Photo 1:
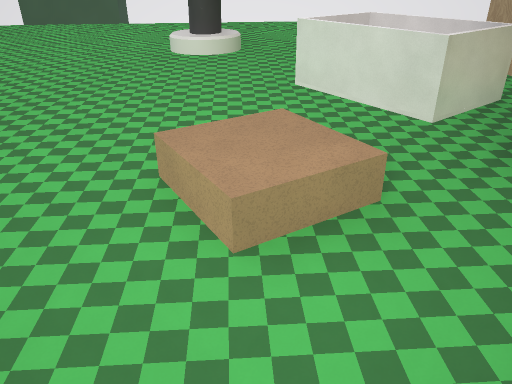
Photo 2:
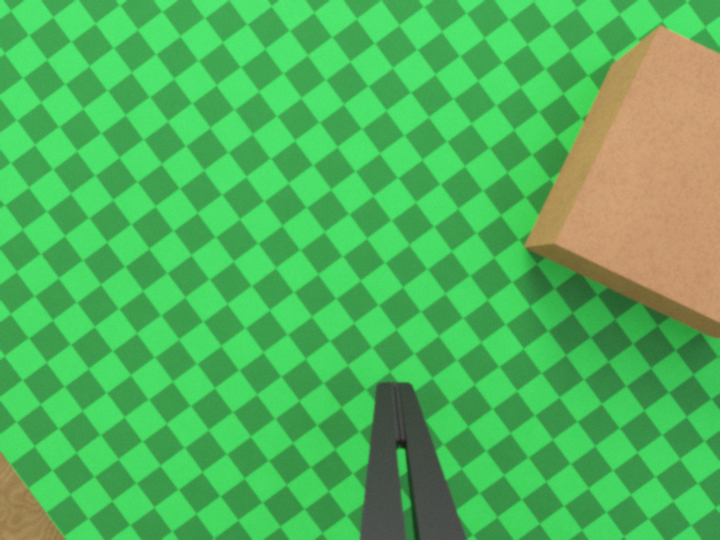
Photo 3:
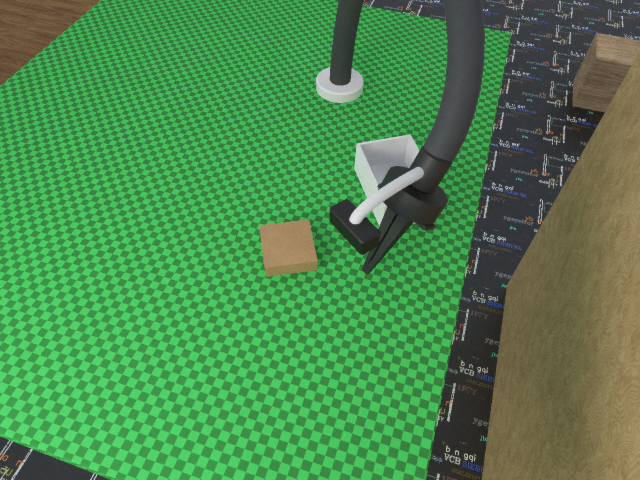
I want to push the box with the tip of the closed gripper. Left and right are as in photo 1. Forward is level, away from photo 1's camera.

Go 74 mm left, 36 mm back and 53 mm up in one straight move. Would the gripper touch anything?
No
